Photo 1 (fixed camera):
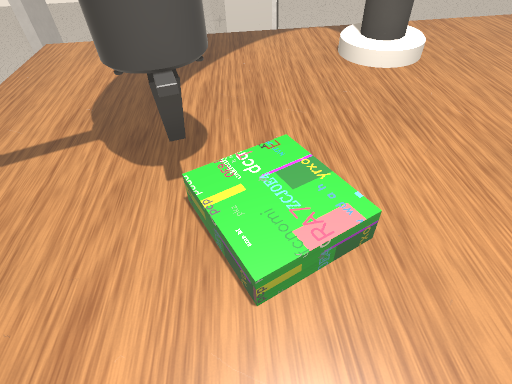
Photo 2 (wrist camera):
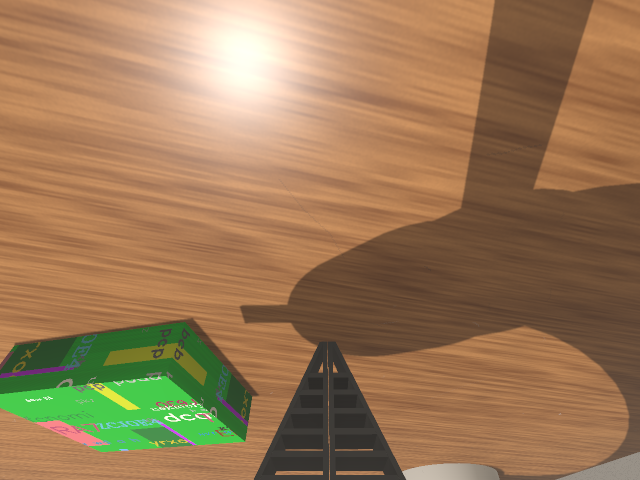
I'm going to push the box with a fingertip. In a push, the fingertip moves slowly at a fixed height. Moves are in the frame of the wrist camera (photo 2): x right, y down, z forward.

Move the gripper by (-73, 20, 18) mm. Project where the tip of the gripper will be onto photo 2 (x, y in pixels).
(159, 380)

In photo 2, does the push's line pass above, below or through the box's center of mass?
Above it

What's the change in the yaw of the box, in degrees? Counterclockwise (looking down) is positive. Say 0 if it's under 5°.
6
